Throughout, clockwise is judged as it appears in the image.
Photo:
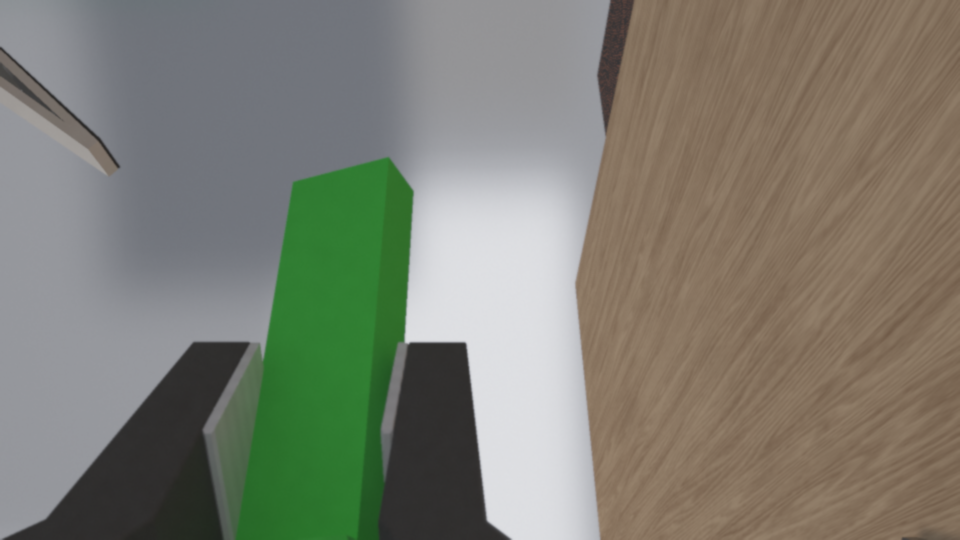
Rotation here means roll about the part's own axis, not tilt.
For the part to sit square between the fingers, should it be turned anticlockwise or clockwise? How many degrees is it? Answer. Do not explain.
Clockwise, 21°
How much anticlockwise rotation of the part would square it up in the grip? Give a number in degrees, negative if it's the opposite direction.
-21
